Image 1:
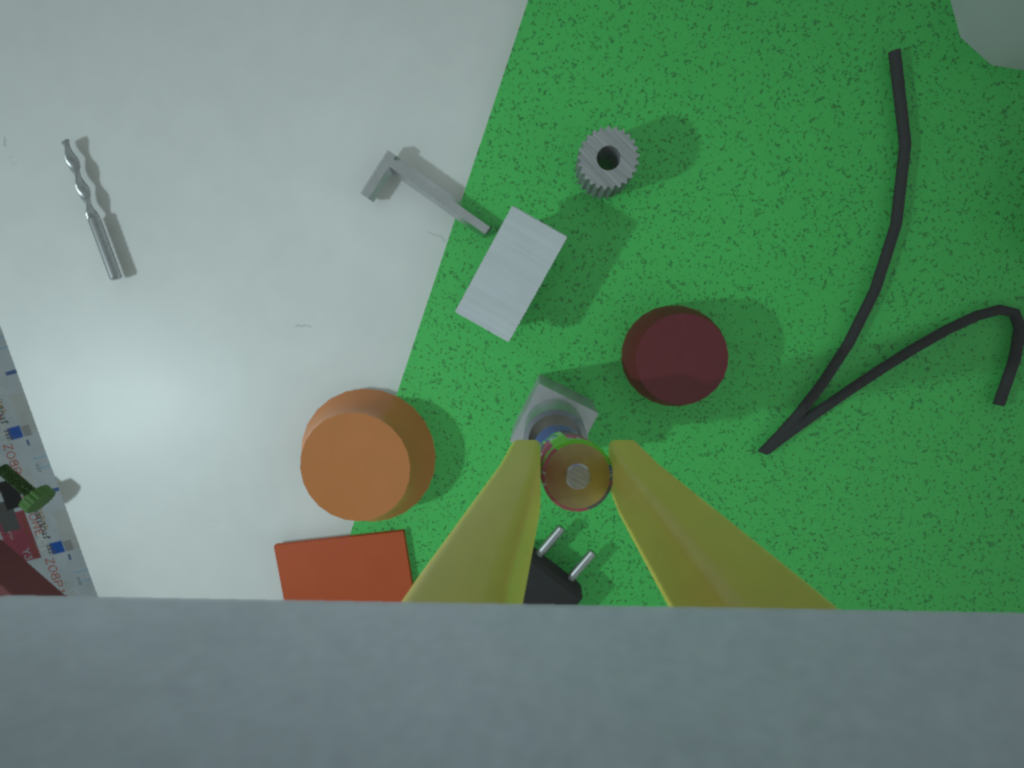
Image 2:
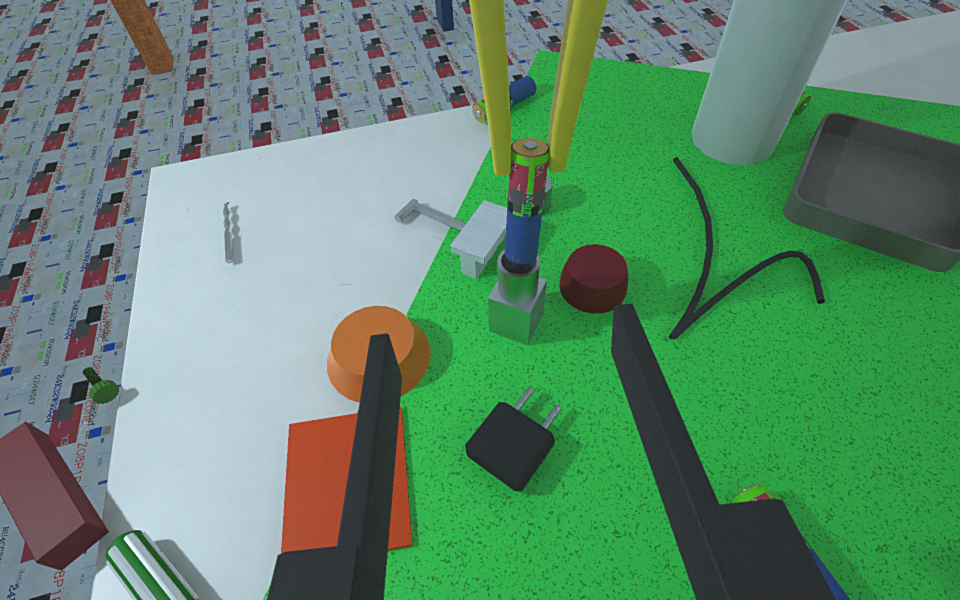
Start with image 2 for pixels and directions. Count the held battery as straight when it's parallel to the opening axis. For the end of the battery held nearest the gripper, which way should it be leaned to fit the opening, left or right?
left
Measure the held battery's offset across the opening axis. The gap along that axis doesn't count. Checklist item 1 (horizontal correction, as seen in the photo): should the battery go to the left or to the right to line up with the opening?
Left
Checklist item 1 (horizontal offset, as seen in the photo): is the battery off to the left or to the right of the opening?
Right
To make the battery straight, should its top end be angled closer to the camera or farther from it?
It should be angled closer to the camera.
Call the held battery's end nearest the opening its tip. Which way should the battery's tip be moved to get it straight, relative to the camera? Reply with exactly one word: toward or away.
away
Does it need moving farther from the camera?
Yes.
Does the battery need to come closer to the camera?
No.
